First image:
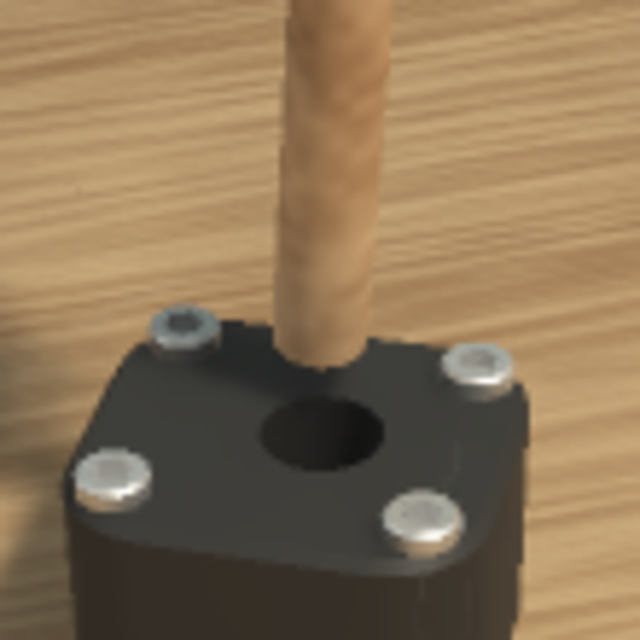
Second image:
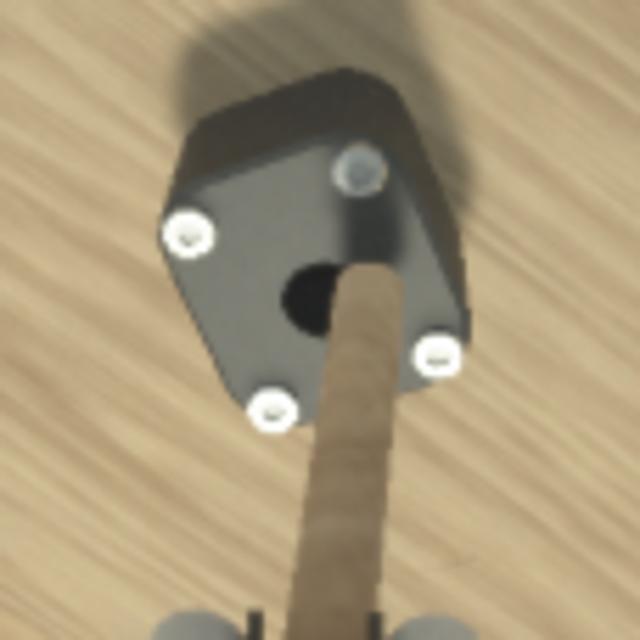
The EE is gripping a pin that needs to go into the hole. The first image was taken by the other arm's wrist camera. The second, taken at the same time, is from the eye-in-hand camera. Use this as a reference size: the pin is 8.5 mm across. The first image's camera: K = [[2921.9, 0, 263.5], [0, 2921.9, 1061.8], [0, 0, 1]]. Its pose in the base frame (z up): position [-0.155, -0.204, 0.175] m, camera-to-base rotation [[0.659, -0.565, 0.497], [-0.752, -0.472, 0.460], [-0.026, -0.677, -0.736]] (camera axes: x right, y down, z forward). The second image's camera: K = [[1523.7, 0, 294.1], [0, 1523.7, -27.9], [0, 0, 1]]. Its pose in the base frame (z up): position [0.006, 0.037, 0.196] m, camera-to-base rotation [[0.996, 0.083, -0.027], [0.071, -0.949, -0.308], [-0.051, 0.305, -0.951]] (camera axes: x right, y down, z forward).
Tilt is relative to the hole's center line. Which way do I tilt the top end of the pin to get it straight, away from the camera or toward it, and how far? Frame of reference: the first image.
Away from the camera, 7 degrees
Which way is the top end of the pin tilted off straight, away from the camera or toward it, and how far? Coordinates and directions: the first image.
Toward the camera, 7 degrees
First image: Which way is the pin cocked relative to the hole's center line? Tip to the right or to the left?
Left
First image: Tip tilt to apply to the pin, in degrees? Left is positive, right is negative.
-3°
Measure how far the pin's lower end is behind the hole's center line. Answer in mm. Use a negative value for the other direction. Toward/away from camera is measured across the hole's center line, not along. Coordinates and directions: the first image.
7.4
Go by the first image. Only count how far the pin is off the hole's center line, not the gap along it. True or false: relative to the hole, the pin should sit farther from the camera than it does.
False
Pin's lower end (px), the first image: (319, 335)
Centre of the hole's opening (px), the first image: (322, 433)
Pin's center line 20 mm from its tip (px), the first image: (331, 148)
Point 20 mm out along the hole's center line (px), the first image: (319, 233)
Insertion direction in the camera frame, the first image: [0.03, 0.68, 0.74]
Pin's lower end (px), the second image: (370, 290)
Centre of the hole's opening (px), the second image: (324, 300)
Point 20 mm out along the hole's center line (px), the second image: (318, 389)
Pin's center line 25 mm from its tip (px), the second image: (354, 430)
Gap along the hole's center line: 5.2 mm
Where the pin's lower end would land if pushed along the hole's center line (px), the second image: (370, 270)
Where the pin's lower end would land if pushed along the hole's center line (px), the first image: (320, 385)
